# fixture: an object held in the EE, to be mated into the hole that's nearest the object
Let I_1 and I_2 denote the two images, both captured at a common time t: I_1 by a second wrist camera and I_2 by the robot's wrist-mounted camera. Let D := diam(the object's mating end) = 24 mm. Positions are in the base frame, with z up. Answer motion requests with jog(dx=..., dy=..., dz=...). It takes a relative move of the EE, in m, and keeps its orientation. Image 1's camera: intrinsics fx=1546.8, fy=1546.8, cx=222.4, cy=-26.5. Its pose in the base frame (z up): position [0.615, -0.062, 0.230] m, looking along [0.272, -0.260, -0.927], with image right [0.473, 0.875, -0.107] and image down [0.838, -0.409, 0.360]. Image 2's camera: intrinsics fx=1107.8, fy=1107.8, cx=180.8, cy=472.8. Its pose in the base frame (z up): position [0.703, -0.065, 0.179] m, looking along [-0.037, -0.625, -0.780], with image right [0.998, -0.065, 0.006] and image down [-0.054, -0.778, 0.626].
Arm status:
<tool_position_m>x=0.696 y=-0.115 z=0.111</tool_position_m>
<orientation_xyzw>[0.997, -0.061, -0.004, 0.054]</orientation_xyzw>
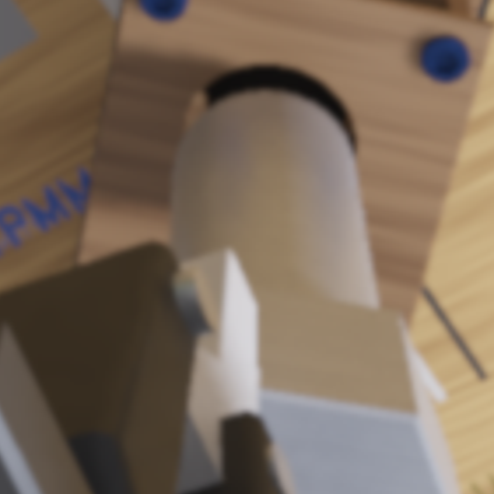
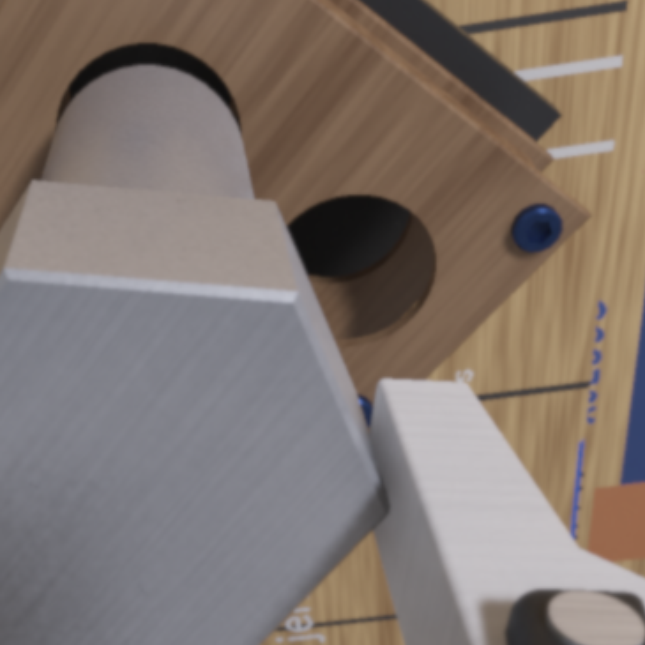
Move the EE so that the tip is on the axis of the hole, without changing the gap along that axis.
jog(dx=0.000, dy=0.000, dz=0.000)
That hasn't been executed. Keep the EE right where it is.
jog(dx=0.000, dy=0.000, dz=0.000)
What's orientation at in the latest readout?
[0.997, -0.061, -0.004, 0.054]
